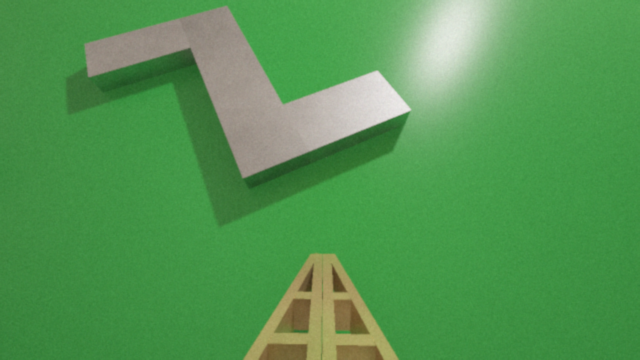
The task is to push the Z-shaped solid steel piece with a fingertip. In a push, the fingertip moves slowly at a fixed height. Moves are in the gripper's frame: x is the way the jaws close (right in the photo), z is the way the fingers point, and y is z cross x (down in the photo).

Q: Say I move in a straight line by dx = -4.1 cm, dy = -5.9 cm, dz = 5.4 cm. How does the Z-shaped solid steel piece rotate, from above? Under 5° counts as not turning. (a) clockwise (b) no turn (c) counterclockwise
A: b

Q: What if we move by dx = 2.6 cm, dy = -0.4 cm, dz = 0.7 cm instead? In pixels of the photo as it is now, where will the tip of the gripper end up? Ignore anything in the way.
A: [390, 243]

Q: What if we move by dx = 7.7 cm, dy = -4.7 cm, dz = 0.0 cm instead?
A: [572, 131]
